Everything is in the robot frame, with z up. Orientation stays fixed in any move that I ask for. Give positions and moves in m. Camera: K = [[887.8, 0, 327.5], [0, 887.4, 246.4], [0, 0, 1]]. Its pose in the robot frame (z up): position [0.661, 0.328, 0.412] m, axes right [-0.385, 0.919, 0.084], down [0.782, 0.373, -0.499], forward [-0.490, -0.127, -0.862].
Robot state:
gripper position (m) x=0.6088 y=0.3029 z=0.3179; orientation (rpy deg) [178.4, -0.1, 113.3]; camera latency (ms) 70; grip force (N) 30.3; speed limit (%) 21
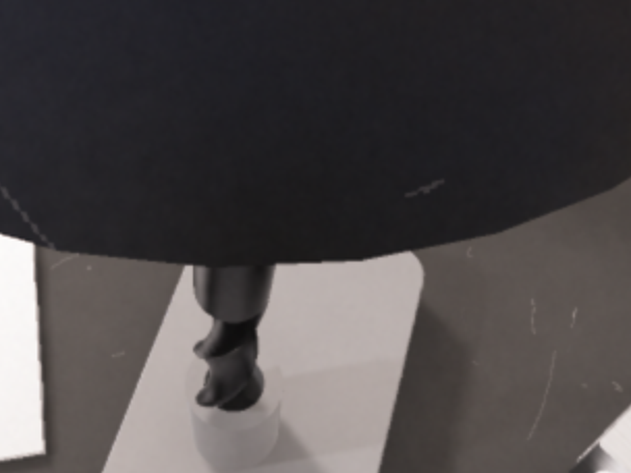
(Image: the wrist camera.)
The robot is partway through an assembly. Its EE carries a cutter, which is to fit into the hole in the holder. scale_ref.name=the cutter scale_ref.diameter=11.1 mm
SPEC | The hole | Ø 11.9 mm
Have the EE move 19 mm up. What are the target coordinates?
x=0.6088 y=0.3029 z=0.3369
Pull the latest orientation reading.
[178.4, -0.1, 113.3]
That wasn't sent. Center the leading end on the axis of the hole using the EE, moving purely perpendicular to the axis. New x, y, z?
x=0.6057 y=0.3041 z=0.3179
